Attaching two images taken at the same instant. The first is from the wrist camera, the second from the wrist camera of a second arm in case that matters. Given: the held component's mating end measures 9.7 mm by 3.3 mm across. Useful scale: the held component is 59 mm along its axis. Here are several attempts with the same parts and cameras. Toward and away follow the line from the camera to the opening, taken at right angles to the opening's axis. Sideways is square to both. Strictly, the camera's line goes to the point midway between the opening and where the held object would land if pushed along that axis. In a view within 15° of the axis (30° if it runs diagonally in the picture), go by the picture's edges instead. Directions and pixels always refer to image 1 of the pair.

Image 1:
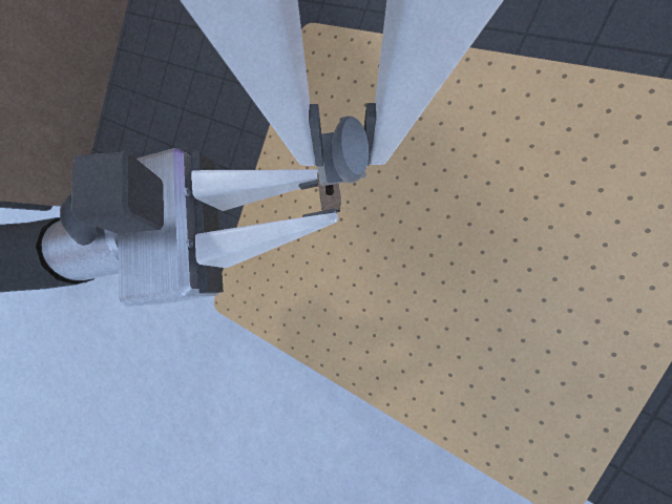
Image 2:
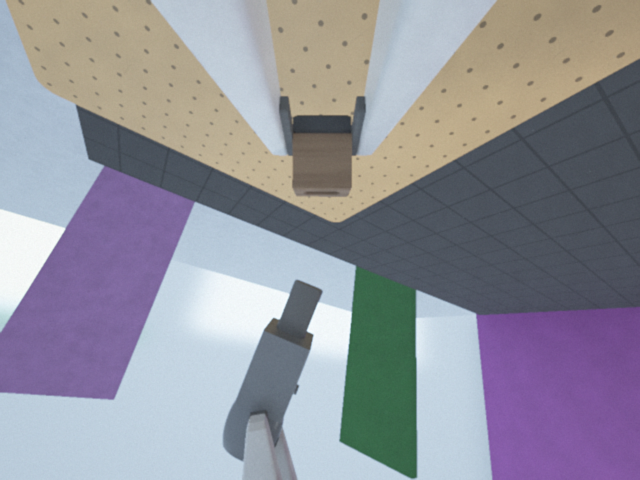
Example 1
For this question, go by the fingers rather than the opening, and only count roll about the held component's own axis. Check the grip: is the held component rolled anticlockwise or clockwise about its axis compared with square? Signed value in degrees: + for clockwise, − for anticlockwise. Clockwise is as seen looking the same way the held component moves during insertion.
-9
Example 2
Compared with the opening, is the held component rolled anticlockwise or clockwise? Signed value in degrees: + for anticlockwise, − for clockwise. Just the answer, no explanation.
2
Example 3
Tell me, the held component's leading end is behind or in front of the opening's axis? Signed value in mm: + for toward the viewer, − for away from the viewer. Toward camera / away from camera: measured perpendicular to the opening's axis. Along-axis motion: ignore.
3.9
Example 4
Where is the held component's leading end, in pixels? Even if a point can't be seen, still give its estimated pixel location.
x=328, y=168
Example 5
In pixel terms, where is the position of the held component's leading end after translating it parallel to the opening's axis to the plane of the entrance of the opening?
x=329, y=192

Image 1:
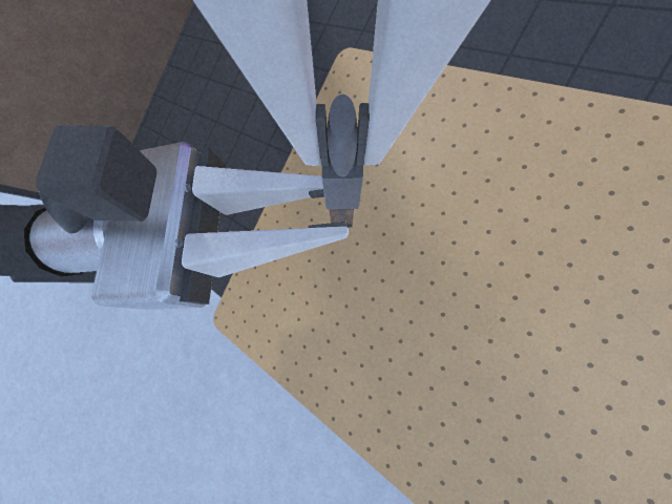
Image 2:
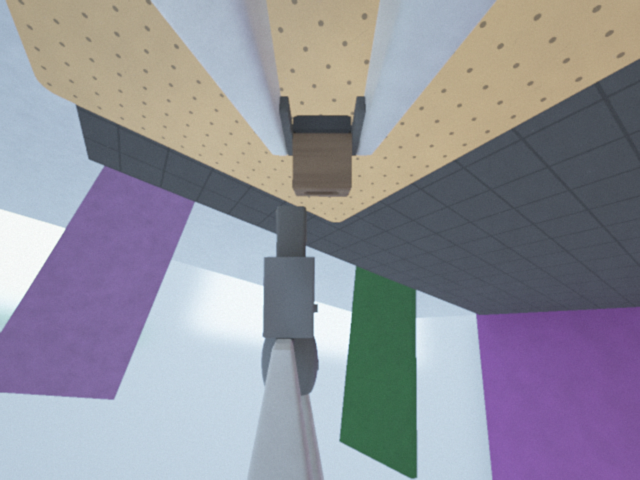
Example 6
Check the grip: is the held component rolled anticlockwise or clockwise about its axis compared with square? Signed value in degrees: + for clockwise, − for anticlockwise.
0
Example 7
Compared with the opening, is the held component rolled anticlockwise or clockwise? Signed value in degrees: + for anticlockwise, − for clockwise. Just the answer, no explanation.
-1
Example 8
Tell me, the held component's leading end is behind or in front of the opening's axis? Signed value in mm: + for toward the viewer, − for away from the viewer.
9.9
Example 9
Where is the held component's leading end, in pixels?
x=342, y=208
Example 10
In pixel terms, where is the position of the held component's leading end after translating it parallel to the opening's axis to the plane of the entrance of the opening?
x=342, y=212

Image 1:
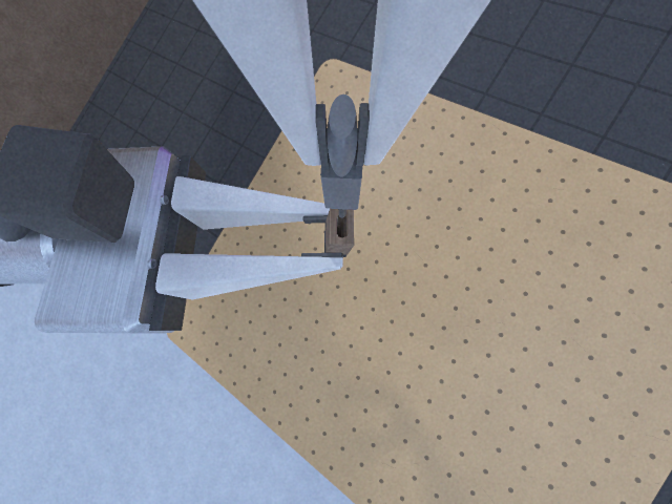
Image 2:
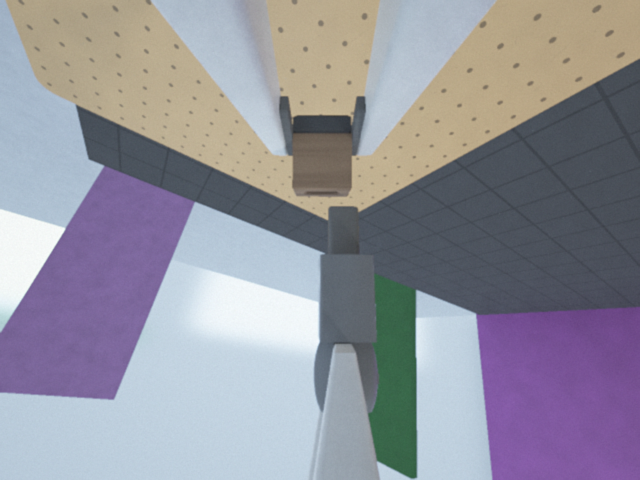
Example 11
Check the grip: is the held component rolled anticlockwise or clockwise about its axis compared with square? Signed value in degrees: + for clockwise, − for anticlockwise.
3
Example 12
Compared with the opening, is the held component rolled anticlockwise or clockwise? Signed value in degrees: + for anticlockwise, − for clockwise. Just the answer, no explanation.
-3
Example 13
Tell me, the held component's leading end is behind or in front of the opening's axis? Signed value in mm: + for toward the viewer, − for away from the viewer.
-6.2
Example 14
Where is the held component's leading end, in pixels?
x=342, y=208
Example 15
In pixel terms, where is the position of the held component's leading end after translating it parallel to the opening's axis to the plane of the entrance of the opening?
x=340, y=212

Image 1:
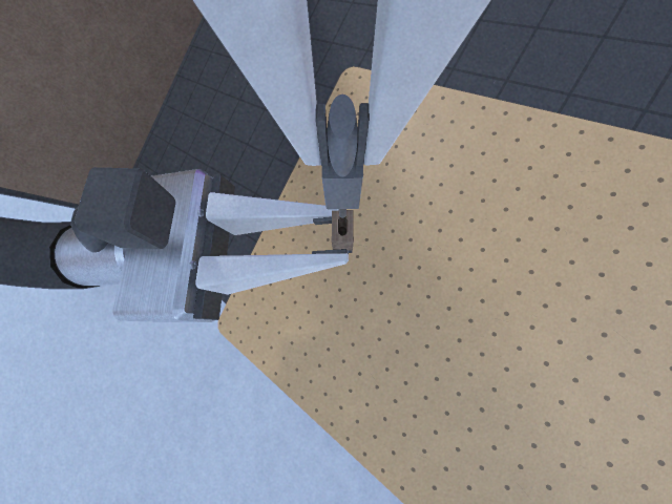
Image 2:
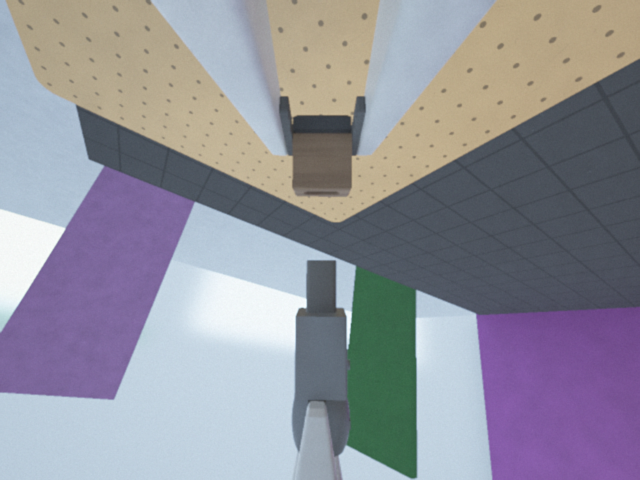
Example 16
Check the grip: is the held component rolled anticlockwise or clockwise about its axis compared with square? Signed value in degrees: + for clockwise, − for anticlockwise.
0
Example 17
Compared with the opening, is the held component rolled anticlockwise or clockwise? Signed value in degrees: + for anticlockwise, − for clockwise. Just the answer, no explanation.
0
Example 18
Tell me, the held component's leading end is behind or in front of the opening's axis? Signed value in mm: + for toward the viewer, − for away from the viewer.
0.0
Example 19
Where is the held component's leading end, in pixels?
x=342, y=208
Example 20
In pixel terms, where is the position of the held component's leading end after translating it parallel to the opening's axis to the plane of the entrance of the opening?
x=342, y=225

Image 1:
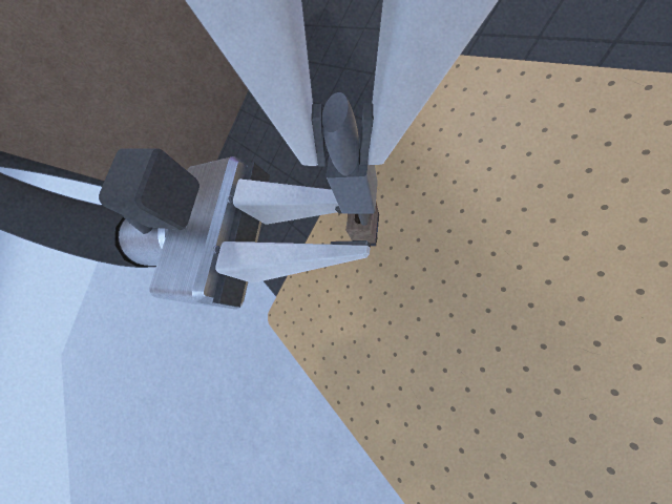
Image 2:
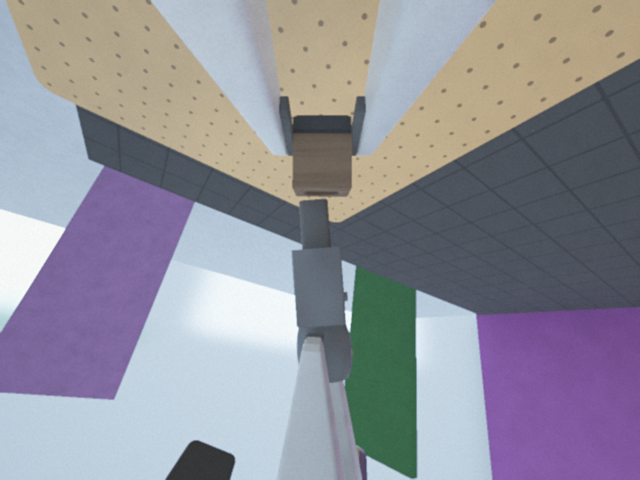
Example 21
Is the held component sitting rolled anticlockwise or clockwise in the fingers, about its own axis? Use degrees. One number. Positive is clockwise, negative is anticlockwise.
7
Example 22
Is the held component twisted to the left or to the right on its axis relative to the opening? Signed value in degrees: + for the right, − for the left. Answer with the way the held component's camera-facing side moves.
2
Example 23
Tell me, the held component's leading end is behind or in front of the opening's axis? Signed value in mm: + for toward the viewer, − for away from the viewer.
3.9
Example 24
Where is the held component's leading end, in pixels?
x=365, y=216
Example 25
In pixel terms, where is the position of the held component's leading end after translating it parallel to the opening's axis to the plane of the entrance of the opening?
x=365, y=217
